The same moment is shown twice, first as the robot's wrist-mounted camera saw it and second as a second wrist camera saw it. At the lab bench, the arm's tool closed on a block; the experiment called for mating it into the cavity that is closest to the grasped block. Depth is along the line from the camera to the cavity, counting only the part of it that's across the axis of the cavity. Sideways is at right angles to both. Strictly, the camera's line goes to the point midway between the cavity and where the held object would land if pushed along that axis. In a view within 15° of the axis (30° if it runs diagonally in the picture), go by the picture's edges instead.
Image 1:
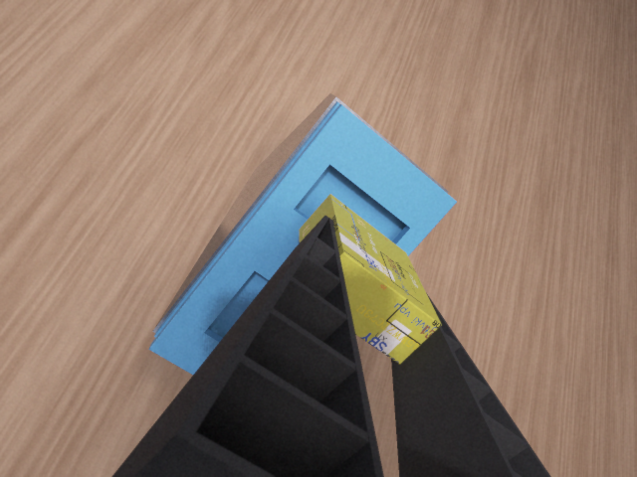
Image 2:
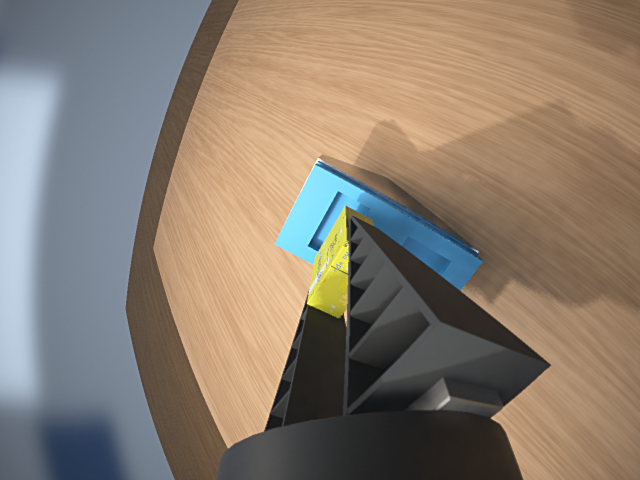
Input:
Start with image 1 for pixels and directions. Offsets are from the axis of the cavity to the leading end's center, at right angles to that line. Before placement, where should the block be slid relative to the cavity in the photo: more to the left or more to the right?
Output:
It should be slid more to the right.
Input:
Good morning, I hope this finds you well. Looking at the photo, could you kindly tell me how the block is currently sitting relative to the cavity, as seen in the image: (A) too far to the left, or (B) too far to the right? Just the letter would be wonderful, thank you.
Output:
A
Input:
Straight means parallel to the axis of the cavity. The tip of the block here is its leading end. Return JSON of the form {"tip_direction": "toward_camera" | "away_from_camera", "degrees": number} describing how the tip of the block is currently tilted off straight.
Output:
{"tip_direction": "toward_camera", "degrees": 3}
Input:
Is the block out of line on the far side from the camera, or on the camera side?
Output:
On the far side from the camera, 3.1 mm.
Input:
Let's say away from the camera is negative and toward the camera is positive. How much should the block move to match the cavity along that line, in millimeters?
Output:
+3.1 mm
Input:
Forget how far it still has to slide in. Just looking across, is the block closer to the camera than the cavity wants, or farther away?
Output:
farther away
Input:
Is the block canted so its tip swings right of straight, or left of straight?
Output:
Right
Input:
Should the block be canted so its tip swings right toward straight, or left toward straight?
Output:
Left
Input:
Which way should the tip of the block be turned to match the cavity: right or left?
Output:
Left
